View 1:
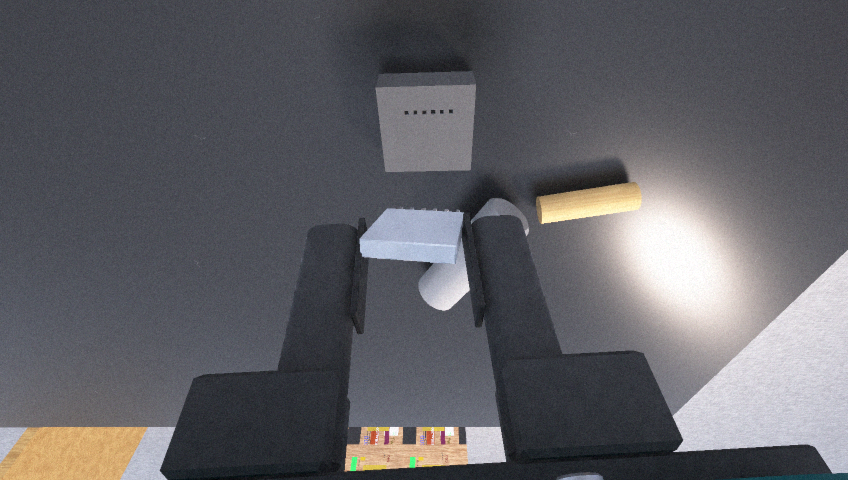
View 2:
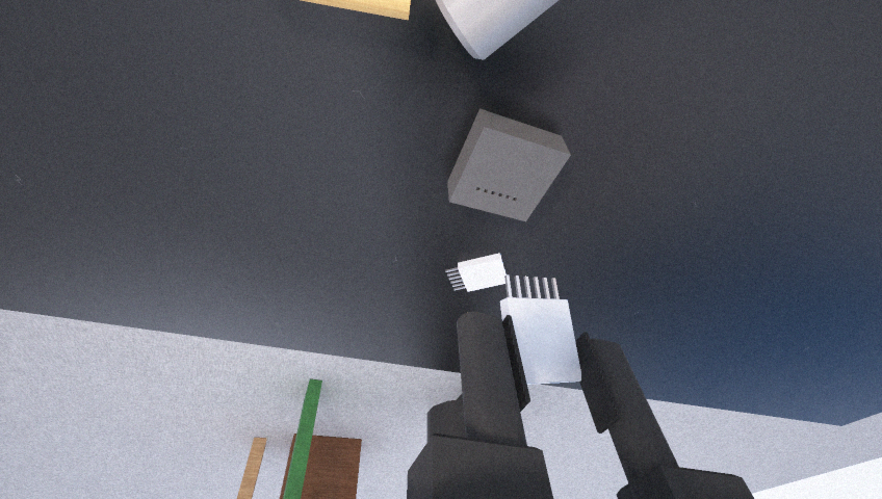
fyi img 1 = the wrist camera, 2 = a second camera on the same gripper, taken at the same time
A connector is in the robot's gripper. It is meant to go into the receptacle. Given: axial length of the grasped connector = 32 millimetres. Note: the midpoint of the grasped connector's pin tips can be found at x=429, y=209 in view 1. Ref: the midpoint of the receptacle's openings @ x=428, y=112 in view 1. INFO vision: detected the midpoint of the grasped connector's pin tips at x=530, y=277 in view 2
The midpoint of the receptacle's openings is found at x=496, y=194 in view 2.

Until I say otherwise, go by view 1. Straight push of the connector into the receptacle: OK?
Not yet. Tilt the connector's back end 9 degrees right and 21 degrees farther from the camera, pivoting on its tip. Move the connector 0.0077 m closer to the camera. Then push it straight in.
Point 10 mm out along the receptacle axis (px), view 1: x=428, y=123
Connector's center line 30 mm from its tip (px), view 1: x=408, y=247
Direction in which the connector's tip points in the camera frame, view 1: [0.17, -0.36, 0.92]
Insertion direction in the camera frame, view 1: [0.01, -0.68, 0.74]
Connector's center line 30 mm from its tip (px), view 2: x=545, y=374
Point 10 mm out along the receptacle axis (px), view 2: x=500, y=209
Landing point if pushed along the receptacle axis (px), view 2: x=504, y=180
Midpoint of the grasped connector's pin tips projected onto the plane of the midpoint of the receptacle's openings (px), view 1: x=428, y=130
